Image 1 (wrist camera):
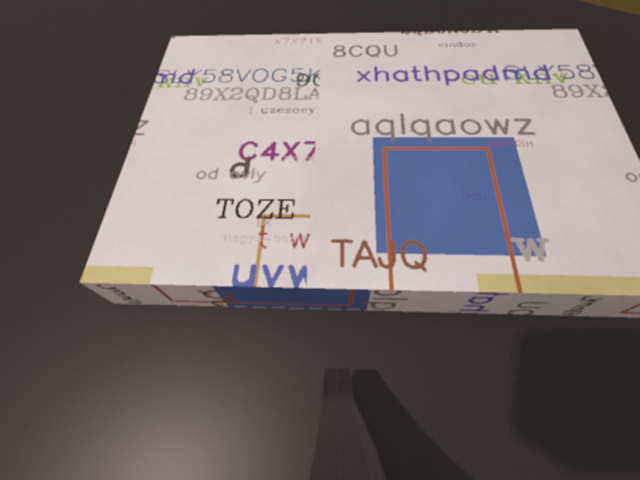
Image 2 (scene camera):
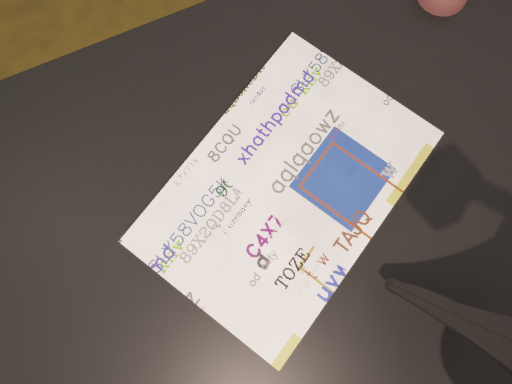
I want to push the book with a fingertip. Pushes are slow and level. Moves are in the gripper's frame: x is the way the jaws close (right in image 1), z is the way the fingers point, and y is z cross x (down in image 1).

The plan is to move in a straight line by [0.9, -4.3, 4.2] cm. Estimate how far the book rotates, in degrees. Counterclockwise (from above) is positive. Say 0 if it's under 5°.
0

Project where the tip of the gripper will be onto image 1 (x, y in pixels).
[355, 220]

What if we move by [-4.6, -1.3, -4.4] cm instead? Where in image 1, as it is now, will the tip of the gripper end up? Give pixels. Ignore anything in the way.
[124, 461]

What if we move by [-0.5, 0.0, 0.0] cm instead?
[322, 376]

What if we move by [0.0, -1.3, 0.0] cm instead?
[336, 341]

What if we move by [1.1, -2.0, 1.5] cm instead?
[366, 300]

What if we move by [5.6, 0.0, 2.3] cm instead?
[480, 336]
